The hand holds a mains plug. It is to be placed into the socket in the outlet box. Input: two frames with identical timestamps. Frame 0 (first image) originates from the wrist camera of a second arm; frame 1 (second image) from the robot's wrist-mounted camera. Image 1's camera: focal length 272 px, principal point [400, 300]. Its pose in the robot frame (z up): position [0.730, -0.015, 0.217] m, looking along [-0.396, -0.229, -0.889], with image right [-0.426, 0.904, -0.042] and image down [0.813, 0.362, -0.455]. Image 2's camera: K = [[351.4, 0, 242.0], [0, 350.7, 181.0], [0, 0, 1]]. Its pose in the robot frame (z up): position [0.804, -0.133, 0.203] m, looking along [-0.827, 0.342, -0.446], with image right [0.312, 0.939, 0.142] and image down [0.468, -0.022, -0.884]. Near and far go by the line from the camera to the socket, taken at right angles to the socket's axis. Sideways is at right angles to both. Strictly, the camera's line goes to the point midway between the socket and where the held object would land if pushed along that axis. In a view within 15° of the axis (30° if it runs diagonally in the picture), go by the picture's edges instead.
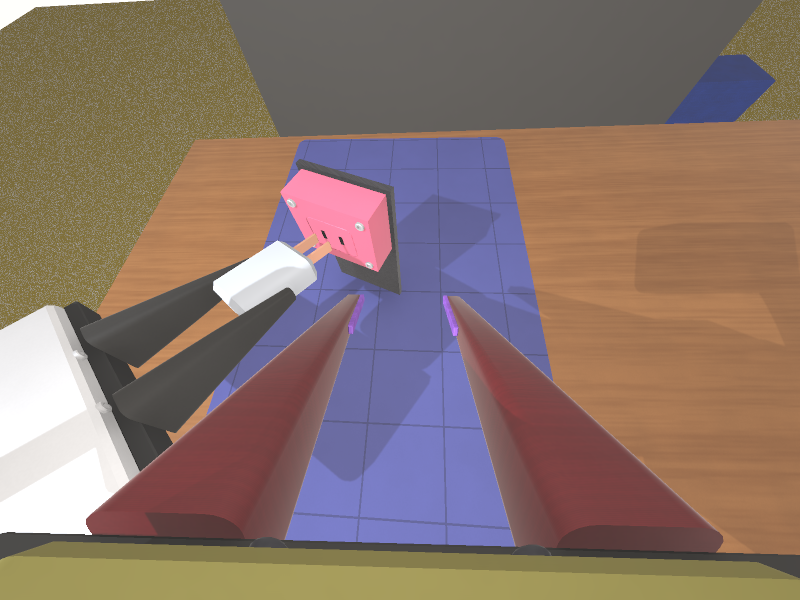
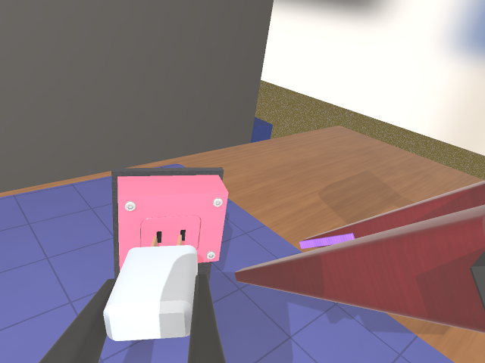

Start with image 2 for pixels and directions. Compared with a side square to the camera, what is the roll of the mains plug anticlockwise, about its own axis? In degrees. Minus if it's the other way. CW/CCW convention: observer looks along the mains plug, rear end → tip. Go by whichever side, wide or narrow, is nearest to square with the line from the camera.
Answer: 15.6
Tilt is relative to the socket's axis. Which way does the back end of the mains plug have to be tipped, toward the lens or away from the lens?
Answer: Away from the lens
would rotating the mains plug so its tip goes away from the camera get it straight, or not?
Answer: no
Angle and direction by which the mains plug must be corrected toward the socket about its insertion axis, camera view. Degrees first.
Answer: 6.9° clockwise
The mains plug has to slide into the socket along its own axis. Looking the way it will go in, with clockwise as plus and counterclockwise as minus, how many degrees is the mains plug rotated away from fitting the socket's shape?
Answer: -6.9°
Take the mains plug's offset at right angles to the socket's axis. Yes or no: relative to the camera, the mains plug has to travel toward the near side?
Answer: No
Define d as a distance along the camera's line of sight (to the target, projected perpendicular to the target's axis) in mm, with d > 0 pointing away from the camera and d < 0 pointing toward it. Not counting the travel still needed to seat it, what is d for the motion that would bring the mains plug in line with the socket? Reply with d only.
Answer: 2.5
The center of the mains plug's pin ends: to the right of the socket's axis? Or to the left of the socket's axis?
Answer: Left
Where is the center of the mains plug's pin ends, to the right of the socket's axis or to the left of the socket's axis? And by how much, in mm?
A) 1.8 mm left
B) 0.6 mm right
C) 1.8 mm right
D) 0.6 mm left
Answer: A
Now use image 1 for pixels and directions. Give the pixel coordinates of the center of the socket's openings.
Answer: [332, 237]
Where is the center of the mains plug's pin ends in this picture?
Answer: [323, 241]
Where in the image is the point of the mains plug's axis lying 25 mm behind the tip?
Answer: [289, 265]
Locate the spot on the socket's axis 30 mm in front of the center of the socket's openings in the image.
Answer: [305, 275]
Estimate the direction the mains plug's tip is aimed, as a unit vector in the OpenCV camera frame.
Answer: [0.64, -0.63, 0.43]
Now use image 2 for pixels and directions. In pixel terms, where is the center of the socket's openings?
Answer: [170, 236]
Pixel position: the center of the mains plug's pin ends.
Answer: [168, 240]
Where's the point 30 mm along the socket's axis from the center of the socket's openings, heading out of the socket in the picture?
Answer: [180, 274]
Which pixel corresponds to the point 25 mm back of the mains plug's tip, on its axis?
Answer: [161, 267]
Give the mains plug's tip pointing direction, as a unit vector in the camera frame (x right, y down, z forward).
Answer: [-0.08, -0.34, 0.94]
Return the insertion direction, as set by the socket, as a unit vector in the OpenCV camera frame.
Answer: [-0.31, -0.47, 0.83]
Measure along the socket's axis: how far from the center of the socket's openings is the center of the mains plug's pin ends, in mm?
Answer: 5.9 mm
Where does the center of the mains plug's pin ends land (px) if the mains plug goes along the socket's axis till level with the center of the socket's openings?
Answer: [166, 233]
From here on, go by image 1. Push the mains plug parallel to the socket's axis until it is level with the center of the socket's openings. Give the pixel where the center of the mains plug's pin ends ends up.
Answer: [328, 234]
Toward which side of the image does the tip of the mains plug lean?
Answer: Right
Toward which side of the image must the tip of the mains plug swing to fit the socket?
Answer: Left
